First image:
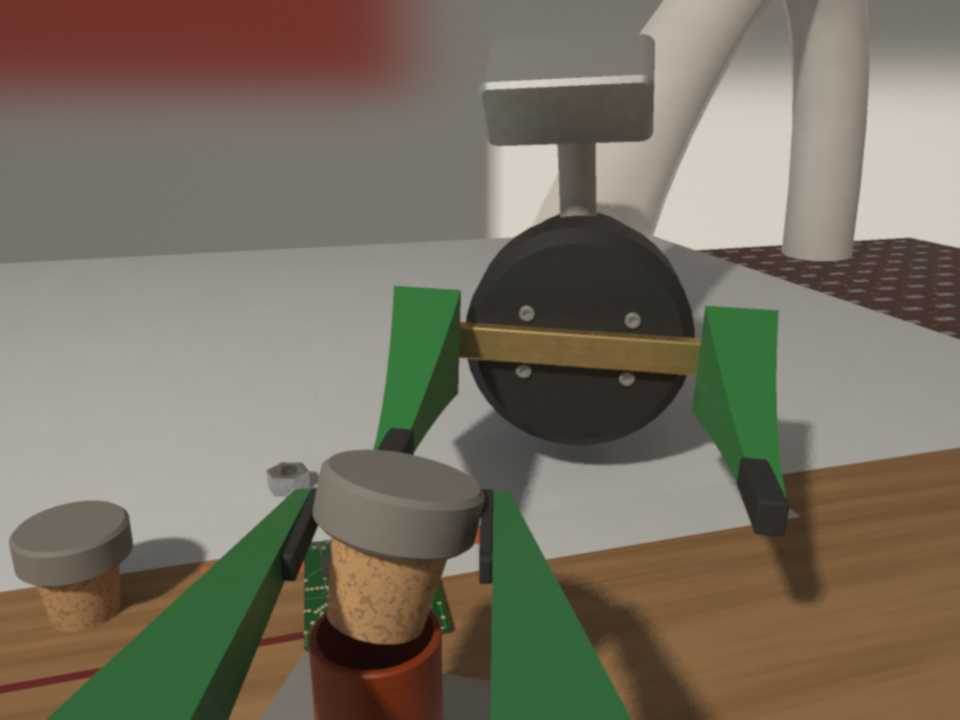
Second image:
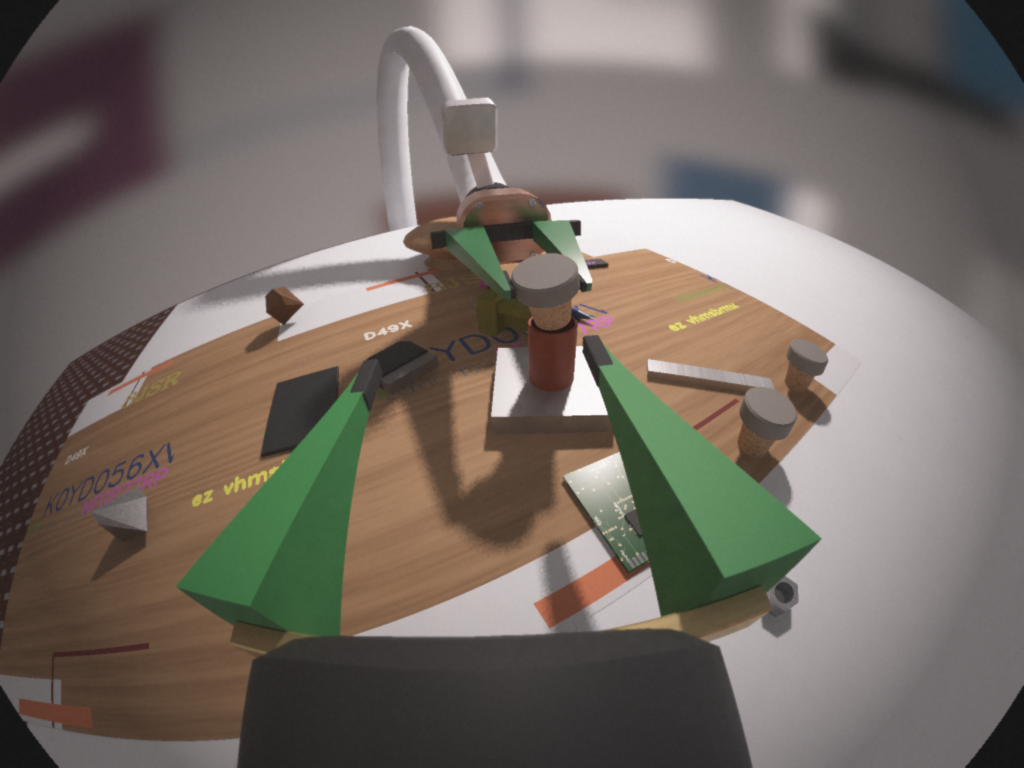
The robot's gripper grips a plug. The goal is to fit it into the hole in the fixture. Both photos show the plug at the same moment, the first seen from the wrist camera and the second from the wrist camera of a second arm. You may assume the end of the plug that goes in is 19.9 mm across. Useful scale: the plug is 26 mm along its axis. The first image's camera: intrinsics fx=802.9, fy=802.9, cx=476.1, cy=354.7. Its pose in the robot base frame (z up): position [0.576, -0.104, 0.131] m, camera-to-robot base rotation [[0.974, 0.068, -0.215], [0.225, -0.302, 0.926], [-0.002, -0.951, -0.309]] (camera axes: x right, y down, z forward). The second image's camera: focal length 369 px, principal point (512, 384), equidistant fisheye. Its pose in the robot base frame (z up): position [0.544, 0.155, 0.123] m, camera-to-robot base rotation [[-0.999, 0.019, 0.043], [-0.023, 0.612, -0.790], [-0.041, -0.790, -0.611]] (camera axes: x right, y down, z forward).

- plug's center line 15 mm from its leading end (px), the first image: (392, 536)
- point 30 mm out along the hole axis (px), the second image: (553, 259)
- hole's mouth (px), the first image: (375, 630)
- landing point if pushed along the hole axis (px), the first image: (376, 630)
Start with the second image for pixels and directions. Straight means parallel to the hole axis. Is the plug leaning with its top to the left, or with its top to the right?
Top to the left
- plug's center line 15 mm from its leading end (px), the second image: (548, 291)
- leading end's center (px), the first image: (375, 618)
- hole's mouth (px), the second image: (552, 322)
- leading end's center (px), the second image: (552, 317)
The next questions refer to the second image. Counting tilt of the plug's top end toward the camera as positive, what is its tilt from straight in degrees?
14°
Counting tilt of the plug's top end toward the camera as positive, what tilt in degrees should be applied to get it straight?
-14°
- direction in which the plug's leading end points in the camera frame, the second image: [0.21, 0.62, 0.76]
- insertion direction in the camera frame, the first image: [0.00, 0.95, 0.31]
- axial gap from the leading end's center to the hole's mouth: 2.5 mm
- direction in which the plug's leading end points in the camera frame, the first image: [-0.21, 0.97, 0.13]
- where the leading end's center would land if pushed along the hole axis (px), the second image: (552, 322)
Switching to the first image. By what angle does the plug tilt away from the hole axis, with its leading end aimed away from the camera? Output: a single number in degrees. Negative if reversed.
-9
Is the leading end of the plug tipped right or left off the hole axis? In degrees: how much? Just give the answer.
13 degrees left
